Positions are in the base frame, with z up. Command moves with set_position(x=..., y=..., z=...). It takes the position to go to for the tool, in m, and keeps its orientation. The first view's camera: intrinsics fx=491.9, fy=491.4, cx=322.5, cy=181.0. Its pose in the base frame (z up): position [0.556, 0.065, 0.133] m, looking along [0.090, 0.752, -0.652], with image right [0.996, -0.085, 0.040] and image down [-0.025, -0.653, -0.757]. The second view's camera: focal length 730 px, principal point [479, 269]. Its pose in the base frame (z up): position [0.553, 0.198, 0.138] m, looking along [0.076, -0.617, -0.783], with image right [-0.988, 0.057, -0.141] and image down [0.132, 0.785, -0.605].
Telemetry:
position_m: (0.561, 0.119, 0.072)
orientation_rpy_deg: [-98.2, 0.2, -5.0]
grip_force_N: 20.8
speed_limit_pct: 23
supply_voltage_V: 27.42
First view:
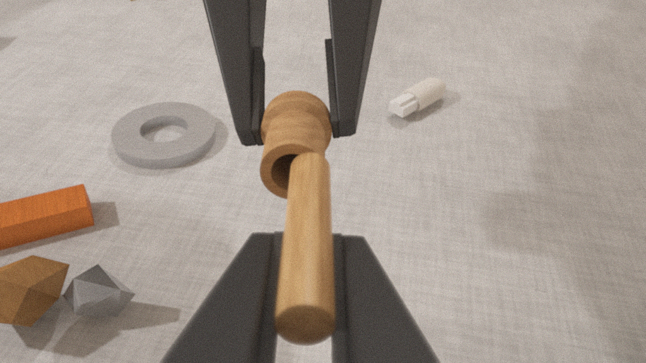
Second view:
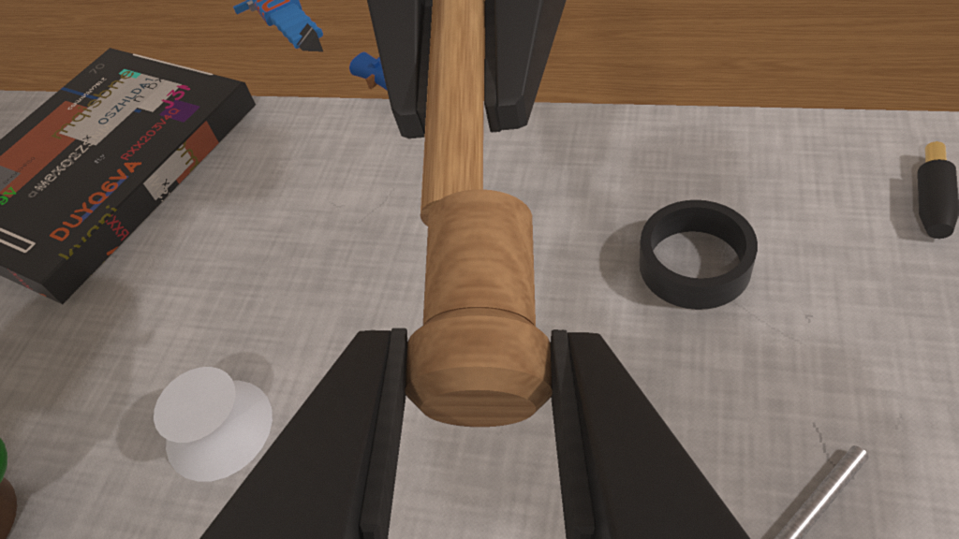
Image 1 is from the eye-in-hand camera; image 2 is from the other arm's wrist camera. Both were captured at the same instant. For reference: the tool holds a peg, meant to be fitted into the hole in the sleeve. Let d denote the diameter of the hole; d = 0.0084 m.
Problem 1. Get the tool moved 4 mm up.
set_position(x=0.561, y=0.119, z=0.076)
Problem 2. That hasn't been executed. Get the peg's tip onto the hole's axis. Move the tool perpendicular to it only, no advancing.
set_position(x=0.558, y=0.119, z=0.071)
